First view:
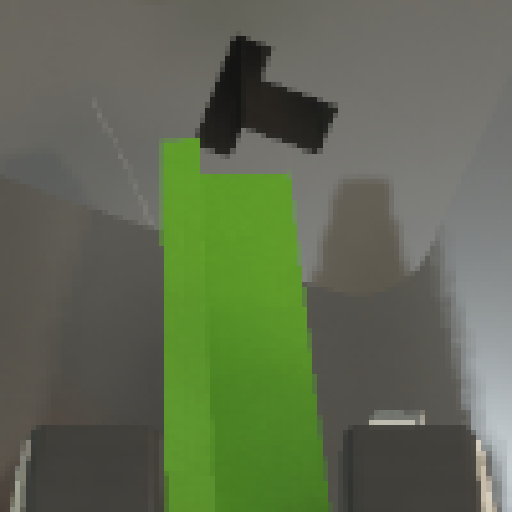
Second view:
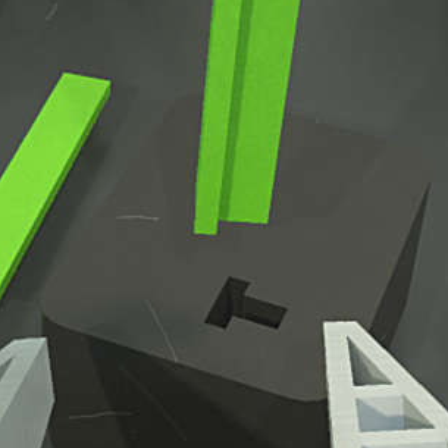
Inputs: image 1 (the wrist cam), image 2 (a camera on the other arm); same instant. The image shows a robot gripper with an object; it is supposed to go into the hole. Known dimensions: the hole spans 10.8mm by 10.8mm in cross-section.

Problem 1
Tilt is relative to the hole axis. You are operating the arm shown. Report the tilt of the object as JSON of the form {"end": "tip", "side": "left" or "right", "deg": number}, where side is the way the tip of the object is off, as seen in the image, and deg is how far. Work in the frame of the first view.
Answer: {"end": "tip", "side": "left", "deg": 2}
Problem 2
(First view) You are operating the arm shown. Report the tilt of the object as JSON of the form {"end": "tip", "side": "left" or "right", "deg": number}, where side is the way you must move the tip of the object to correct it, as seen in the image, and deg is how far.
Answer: {"end": "tip", "side": "right", "deg": 2}
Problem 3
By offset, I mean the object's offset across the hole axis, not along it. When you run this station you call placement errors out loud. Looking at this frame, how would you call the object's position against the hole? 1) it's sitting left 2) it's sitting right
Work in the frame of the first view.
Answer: 1
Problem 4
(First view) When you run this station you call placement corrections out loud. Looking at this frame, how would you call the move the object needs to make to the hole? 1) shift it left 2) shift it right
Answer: 2
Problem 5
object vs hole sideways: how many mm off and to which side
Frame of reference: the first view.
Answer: 3.7 mm, left
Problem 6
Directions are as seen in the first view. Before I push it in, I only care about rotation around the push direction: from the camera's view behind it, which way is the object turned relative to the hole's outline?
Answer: Counterclockwise
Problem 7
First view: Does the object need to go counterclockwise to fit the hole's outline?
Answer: No
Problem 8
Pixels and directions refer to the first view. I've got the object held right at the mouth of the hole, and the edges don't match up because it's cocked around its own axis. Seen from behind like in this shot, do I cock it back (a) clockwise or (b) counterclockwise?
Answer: a
